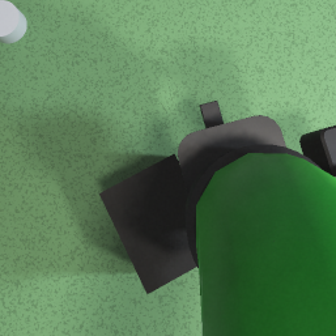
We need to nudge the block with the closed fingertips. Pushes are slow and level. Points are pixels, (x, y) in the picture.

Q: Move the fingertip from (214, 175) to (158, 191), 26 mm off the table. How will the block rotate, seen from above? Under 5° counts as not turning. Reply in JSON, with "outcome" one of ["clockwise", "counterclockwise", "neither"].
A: {"outcome": "counterclockwise"}
